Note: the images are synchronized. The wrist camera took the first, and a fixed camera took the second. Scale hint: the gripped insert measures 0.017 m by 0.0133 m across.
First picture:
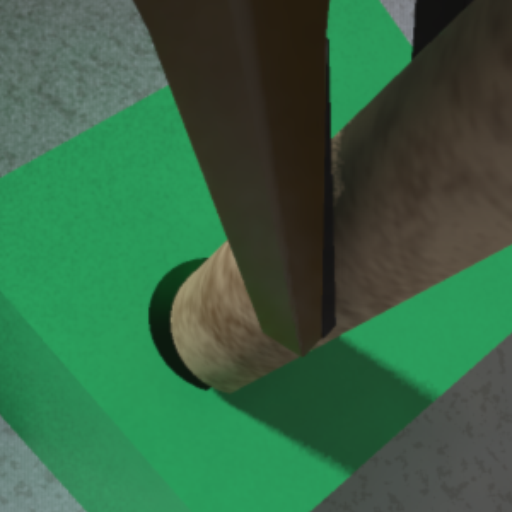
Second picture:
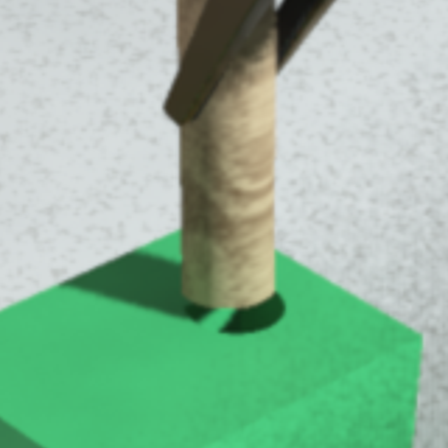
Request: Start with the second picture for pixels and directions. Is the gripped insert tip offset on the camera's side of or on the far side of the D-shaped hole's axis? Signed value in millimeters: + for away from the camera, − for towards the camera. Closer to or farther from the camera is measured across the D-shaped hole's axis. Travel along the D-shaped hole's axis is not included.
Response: 1.3

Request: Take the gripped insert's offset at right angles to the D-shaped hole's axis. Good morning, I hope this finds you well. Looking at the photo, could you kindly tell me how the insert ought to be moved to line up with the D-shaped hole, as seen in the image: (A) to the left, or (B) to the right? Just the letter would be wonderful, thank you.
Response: B

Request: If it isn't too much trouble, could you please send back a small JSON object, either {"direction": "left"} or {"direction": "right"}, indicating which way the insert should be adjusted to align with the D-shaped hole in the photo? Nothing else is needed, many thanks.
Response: {"direction": "right"}

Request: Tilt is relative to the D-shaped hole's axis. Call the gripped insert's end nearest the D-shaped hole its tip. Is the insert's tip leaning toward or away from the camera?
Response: It's leaning toward the camera.

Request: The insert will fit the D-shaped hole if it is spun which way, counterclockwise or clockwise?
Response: clockwise

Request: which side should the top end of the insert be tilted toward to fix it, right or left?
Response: right

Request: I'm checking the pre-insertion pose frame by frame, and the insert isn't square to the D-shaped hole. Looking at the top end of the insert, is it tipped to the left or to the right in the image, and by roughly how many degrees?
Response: To the left, about 3°
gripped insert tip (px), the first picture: (237, 329)
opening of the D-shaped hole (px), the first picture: (220, 325)
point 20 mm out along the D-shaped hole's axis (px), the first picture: (267, 268)
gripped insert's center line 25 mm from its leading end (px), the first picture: (313, 275)
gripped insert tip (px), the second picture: (227, 286)
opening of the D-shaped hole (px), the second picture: (234, 306)
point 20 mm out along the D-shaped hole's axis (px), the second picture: (238, 208)
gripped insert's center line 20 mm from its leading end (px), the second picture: (226, 183)
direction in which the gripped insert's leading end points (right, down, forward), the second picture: [0.02, 0.82, 0.58]
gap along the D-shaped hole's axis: 3.3 mm
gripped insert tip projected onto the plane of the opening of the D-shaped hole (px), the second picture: (226, 301)
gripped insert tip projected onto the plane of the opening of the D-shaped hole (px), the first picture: (230, 337)

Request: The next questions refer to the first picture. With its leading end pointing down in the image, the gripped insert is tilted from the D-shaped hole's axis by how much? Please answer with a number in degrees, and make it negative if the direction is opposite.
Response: -5

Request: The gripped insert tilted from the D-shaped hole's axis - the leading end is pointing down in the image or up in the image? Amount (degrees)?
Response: 5 deg up
